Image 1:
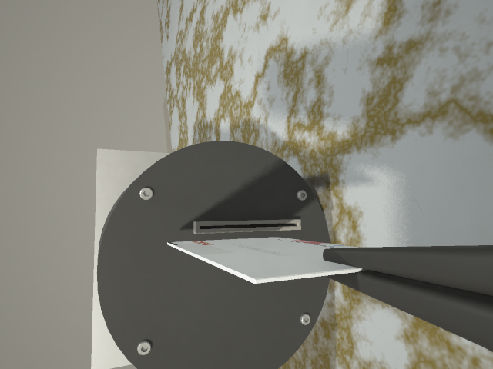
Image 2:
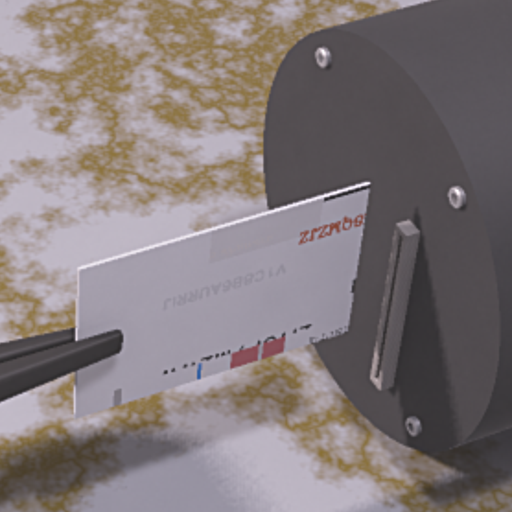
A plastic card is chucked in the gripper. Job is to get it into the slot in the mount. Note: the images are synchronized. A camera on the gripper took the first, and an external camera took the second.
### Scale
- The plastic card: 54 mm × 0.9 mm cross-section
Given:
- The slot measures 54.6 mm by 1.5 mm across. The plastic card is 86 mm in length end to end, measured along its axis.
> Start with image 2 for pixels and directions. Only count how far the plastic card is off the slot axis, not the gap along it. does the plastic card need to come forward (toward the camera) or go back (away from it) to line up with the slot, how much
back, 8.9 mm

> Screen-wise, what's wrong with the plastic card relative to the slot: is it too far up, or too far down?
It's too far up on the screen.

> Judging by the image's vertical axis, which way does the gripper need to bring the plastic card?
Down
